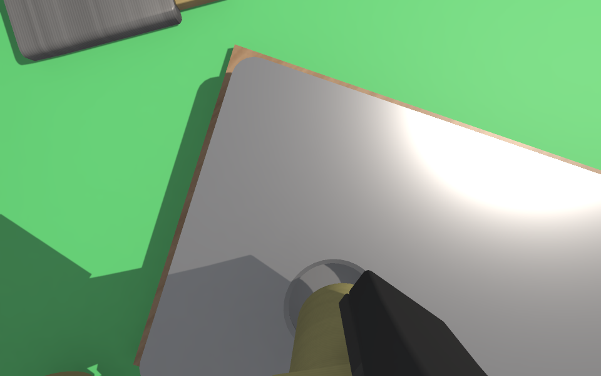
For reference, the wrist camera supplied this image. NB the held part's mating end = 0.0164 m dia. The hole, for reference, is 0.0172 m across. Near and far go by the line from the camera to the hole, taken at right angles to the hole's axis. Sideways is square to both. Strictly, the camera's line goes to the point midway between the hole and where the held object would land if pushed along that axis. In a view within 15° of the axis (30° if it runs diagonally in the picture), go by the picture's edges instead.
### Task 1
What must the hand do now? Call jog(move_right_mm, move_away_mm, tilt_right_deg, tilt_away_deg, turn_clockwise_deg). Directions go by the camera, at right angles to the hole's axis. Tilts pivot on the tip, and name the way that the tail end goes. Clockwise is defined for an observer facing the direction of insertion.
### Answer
jog(-0.9, -0.7, 9, -6, 0)
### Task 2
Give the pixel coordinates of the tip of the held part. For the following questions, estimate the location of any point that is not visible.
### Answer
[342, 321]
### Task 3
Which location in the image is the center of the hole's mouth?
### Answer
[332, 307]
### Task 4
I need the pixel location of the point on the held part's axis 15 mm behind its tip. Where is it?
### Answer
[343, 369]
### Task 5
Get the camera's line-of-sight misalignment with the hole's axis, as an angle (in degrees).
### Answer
19 degrees
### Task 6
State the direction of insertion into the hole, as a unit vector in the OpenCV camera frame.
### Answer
[-0.05, -0.07, 1.00]
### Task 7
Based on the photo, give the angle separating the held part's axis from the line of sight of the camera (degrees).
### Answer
28 degrees
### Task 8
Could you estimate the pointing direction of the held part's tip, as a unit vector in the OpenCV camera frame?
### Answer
[0.07, -0.22, 0.97]
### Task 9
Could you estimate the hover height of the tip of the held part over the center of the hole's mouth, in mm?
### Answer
6.8 mm
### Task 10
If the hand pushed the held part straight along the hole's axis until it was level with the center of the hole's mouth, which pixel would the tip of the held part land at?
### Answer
[338, 309]
